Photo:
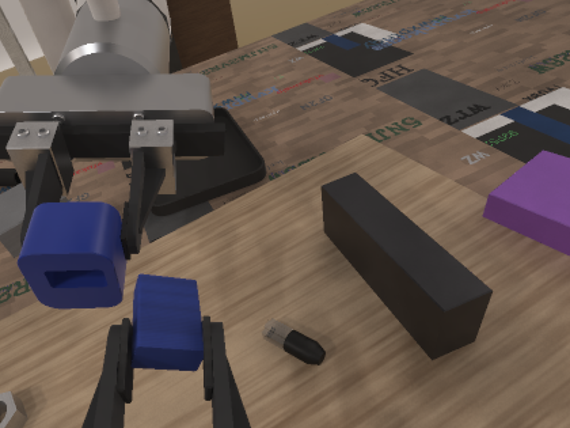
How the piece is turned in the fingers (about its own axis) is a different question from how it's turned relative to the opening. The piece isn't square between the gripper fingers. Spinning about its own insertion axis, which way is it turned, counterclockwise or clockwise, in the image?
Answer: clockwise

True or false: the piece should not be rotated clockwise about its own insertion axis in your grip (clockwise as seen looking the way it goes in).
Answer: True

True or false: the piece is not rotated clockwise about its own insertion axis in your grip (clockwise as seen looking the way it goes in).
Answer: False

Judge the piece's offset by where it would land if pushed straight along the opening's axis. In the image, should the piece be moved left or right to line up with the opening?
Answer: Left

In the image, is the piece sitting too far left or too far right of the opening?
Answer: Right

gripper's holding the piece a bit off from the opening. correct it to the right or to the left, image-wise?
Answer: to the left

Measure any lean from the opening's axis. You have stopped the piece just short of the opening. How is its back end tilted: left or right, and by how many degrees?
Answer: Right, 2°

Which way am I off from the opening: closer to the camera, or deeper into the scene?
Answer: Closer to the camera.

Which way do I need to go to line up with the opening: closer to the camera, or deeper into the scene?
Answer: Deeper into the scene.

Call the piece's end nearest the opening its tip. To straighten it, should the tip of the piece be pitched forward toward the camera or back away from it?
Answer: The tip should be pitched forward toward the camera.

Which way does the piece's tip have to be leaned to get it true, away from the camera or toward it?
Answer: Toward

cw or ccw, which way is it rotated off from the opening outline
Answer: cw

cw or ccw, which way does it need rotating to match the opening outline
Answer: ccw
